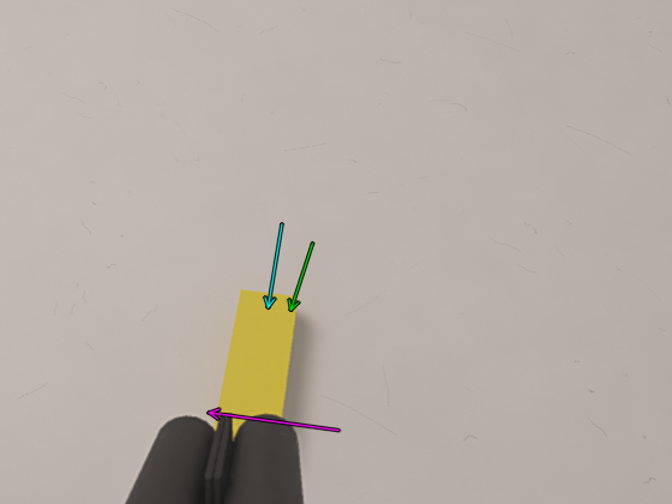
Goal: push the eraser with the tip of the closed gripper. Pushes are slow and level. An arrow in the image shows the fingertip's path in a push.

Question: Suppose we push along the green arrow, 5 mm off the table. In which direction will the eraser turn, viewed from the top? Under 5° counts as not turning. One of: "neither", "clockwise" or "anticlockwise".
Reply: neither
